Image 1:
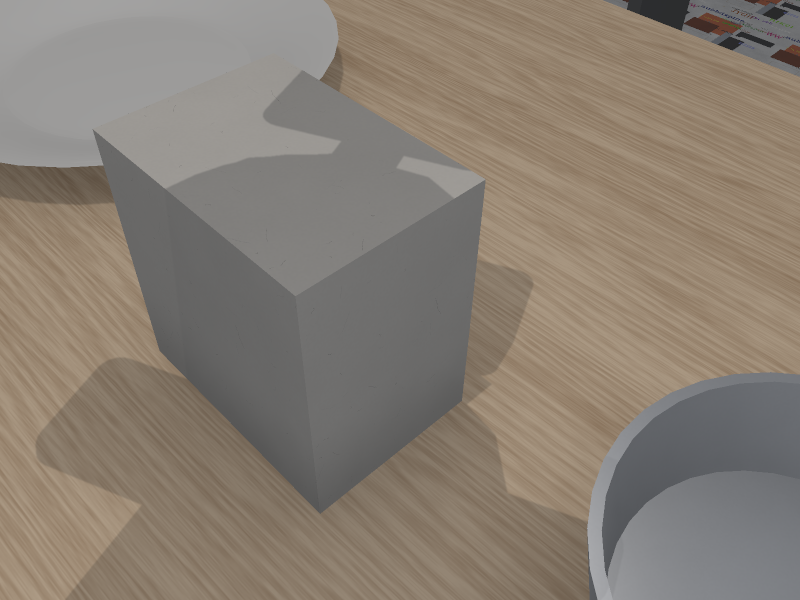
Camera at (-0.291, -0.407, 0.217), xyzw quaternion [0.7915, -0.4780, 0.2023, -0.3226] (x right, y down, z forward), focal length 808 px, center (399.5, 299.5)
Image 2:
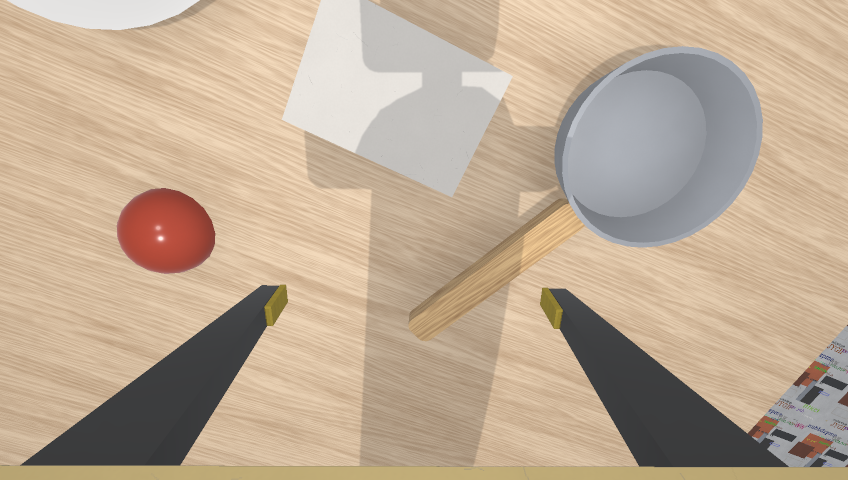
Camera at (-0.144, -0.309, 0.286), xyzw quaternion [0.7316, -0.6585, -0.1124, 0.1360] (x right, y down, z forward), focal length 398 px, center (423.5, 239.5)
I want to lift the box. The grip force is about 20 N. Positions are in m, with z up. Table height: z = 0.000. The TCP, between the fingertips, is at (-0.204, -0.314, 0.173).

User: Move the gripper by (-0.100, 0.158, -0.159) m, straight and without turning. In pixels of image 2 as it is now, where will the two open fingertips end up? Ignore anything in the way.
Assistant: (142, 292) and (250, 293)

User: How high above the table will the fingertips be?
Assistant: 0.014 m

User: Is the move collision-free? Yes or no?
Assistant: Yes

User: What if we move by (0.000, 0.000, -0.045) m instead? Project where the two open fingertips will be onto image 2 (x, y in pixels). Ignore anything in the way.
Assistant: (319, 243) and (510, 245)

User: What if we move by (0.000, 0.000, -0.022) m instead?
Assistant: (305, 264) and (523, 267)
